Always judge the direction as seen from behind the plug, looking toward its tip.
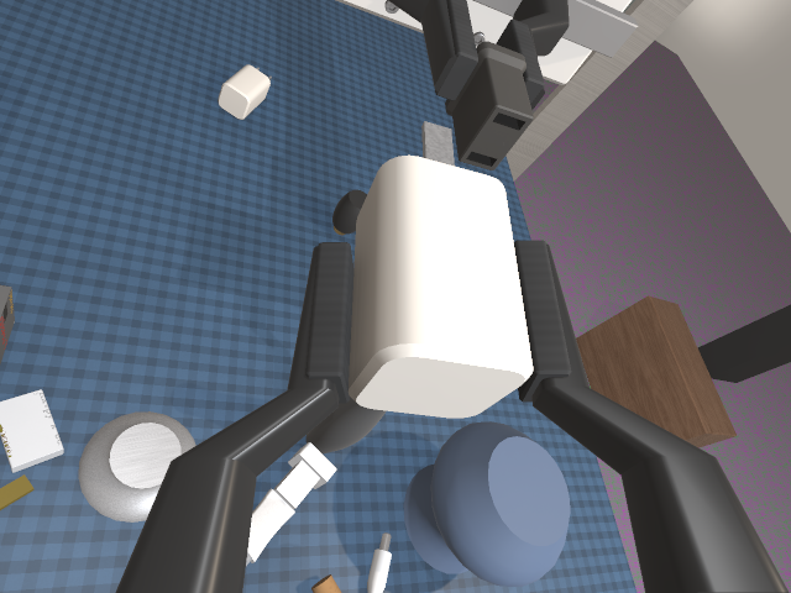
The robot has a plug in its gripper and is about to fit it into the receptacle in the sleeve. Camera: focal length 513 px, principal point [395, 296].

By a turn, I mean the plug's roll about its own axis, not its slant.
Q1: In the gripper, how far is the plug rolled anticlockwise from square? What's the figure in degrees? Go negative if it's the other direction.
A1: -20
